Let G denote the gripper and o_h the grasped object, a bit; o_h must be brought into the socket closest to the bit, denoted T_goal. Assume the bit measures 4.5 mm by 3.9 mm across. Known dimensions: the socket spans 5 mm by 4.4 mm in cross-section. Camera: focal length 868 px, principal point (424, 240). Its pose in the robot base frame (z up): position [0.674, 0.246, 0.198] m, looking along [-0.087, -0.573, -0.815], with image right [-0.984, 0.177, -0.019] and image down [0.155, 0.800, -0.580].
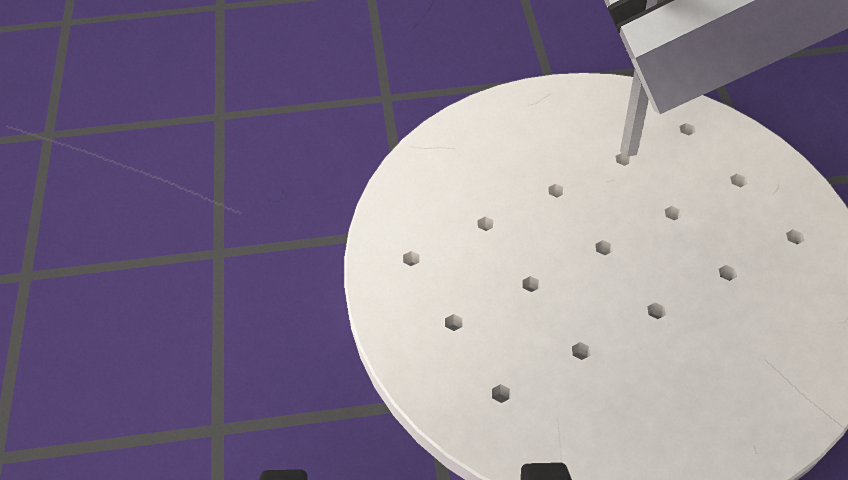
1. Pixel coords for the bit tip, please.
(629, 150)

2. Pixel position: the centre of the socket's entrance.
(603, 247)

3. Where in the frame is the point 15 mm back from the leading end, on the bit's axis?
(638, 105)

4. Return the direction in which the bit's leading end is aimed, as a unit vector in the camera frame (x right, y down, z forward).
[0.07, 0.56, 0.83]

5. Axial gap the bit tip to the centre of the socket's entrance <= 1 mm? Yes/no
no

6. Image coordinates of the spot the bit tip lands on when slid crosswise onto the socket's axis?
(629, 148)

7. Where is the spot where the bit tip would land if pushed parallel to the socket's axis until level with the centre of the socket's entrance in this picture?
(603, 249)

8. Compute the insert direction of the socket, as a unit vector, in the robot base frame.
[0.00, 0.00, -1.00]

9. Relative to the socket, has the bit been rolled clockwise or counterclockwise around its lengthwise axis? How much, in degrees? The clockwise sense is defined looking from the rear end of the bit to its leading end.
clockwise, 19 degrees

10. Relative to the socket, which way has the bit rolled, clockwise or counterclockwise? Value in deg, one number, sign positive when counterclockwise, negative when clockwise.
-19

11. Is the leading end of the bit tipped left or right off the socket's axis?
right

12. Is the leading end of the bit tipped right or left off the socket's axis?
right

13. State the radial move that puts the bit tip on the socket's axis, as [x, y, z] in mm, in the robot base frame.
[-0.3, -0.6, 0.0]

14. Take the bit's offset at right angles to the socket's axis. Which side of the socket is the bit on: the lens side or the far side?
the lens side

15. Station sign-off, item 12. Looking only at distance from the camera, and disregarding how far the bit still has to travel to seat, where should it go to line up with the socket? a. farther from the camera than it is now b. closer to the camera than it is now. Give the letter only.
a

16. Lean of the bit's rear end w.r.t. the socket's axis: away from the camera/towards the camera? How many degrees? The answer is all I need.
towards, 2 degrees

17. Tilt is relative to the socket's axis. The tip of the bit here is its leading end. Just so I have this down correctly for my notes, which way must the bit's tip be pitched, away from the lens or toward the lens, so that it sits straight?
Toward

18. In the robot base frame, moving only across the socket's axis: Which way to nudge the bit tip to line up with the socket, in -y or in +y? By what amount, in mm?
-y, 0.6 mm
